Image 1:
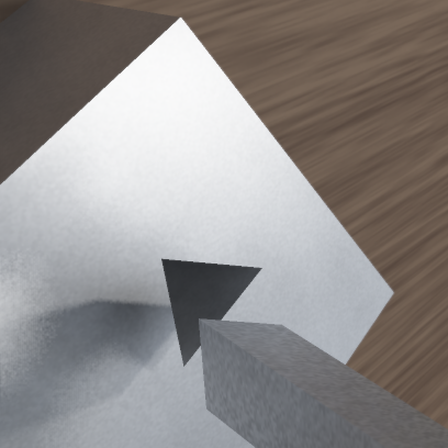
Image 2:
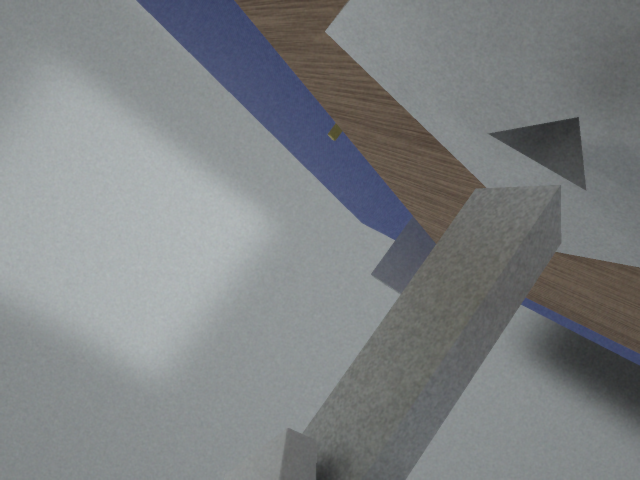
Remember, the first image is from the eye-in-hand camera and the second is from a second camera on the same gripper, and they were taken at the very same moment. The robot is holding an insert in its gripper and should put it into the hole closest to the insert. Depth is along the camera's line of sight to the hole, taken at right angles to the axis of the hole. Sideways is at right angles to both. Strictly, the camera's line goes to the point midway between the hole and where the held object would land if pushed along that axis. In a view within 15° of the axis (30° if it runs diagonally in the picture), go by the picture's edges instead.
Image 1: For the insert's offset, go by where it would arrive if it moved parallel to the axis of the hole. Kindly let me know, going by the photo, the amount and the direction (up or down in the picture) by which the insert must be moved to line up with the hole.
Up, 5.9 mm
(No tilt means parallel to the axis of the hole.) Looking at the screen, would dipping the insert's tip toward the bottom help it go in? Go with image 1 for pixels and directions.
Yes
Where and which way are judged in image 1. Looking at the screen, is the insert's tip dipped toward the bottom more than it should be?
No
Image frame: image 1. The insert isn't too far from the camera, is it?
No, it isn't.
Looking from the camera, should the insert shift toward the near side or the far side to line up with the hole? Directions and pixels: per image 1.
Far side
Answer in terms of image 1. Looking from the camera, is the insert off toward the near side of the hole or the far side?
Near side
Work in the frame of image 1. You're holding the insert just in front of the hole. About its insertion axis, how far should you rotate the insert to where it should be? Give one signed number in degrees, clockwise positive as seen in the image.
-3°
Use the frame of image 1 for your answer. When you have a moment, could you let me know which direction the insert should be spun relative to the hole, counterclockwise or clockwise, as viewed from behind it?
Counterclockwise
